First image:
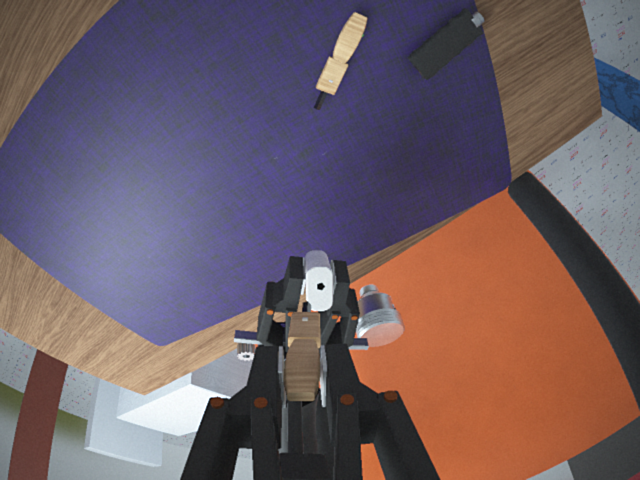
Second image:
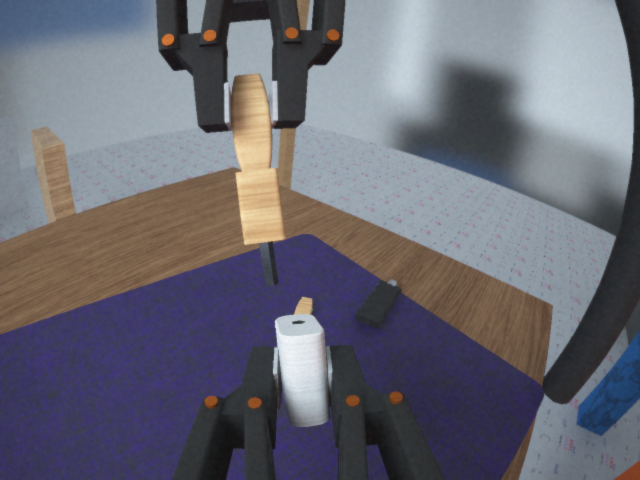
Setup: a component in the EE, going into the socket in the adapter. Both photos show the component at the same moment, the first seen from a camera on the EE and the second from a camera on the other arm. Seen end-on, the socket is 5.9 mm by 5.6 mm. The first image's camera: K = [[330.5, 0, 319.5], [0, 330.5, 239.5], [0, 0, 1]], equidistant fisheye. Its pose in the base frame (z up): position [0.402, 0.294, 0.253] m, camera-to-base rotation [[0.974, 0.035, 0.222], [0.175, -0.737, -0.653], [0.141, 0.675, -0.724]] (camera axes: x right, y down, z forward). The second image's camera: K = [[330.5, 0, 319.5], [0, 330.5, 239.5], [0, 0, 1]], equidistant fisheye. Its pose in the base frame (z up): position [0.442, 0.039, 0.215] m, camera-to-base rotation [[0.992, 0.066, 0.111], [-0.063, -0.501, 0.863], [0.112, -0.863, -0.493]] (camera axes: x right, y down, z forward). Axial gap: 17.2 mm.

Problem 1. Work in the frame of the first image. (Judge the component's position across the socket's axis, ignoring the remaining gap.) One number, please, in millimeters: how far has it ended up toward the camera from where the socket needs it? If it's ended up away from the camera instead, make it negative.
-3.5 mm
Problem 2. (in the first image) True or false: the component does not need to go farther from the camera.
True
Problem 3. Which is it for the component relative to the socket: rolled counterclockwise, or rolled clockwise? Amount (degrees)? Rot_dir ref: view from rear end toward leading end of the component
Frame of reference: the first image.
Hard to tell from this view: somewhere between 22° clockwise and 8° counterclockwise. I'd look again from closer, or from another side.
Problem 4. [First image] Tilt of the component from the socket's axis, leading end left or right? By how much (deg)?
3° right
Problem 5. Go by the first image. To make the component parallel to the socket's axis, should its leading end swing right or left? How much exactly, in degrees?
3° left
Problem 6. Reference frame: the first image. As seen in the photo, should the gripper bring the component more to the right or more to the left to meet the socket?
It should bring it more to the right.
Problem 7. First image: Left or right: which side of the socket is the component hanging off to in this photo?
left
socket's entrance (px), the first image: (320, 286)
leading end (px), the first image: (306, 304)
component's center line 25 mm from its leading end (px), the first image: (305, 325)
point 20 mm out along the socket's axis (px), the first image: (323, 299)
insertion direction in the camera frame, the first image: [-0.07, -0.24, 0.97]
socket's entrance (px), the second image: (298, 322)
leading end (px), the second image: (271, 284)
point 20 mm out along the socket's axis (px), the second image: (294, 273)
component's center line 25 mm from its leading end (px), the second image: (262, 218)
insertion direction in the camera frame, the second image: [0.07, 1.00, 0.04]
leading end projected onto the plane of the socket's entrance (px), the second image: (275, 328)
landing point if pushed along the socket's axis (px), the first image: (305, 293)
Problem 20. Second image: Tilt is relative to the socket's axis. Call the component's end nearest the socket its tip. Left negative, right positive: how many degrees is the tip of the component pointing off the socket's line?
3°
